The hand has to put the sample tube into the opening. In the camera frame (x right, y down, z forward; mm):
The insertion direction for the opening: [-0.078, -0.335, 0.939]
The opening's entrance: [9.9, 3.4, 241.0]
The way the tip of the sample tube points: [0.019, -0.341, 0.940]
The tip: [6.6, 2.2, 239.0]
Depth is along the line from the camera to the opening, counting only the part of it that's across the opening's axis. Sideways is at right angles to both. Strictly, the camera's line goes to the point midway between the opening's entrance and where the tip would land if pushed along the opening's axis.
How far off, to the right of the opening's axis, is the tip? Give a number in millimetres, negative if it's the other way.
-3
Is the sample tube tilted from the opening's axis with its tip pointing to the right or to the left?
Right
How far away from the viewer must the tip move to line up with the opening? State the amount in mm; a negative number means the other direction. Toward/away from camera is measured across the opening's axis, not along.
3
